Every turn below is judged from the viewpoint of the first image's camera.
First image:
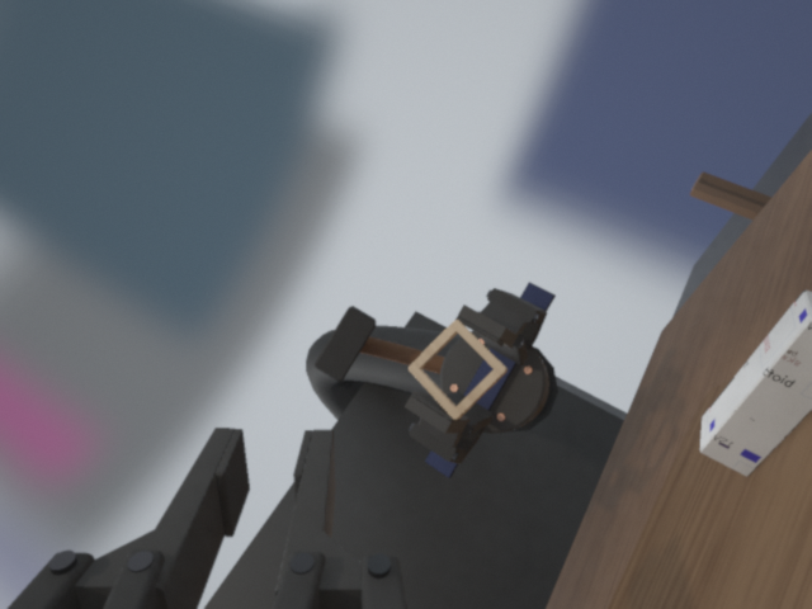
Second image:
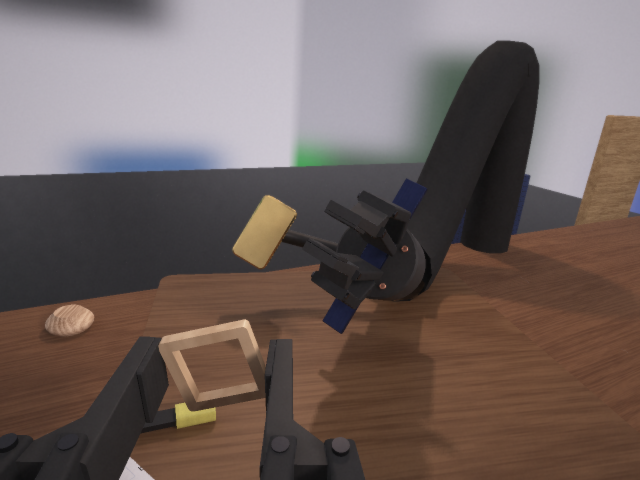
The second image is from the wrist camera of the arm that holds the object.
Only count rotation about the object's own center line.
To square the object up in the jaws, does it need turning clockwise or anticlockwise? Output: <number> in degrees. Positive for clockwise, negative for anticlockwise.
-15
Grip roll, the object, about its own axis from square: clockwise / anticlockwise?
clockwise
